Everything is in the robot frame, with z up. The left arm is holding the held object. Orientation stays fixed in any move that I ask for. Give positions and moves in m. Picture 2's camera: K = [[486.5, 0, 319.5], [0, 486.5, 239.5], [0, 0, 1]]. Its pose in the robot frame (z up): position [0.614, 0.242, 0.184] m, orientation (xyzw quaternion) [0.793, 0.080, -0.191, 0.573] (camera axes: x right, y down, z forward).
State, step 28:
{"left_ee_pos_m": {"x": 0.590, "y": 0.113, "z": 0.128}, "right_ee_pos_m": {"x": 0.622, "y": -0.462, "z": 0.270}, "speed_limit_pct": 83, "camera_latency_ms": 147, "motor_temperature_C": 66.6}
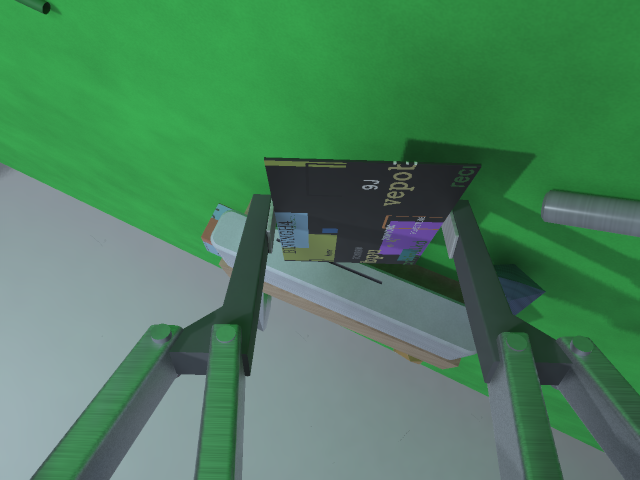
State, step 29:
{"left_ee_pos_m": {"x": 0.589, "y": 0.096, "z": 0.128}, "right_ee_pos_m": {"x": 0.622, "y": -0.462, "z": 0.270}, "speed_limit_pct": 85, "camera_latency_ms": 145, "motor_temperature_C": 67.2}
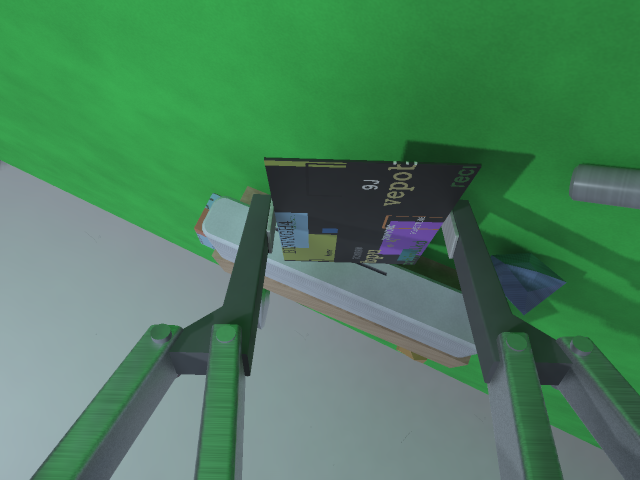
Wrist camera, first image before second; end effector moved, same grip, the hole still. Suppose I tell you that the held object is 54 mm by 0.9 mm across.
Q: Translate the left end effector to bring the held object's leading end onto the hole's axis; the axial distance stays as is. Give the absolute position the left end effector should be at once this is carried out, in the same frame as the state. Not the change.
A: {"x": 0.578, "y": 0.097, "z": 0.124}
